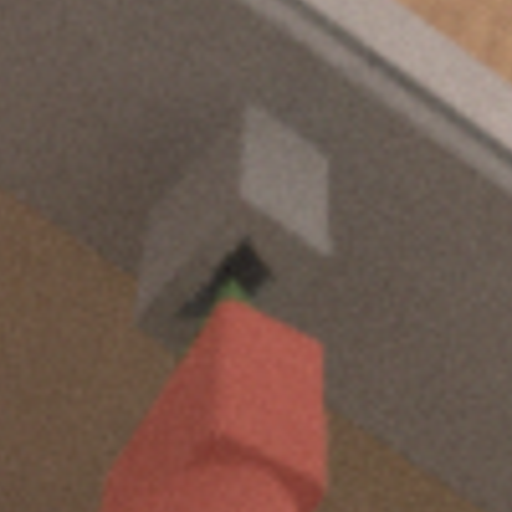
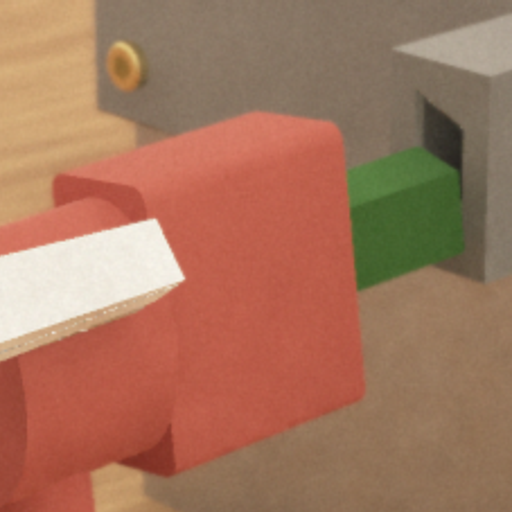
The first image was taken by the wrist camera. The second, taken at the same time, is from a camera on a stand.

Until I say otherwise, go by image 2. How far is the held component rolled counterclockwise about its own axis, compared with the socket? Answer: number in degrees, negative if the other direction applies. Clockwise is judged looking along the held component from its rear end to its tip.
7.0
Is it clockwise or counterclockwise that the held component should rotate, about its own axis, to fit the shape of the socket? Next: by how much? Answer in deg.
7.0° clockwise
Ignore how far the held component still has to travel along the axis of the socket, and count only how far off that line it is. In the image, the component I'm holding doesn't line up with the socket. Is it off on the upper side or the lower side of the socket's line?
lower
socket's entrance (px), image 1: [230, 291]
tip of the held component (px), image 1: [222, 324]
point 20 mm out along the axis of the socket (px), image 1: [220, 427]
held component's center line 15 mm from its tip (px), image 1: [213, 428]
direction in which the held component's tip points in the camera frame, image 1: [-0.04, -0.27, 0.96]
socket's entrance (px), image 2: [438, 166]
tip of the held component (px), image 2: [444, 208]
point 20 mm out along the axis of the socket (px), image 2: [230, 234]
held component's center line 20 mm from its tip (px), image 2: [236, 282]
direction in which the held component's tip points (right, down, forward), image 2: [0.74, -0.31, 0.59]
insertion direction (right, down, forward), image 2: [0.74, -0.30, 0.60]
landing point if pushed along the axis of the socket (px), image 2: [449, 206]
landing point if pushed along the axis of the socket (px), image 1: [222, 321]
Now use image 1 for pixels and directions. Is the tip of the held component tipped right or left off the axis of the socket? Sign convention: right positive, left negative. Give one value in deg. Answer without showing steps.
0.5
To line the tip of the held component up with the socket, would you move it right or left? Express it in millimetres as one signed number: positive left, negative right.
-0.5
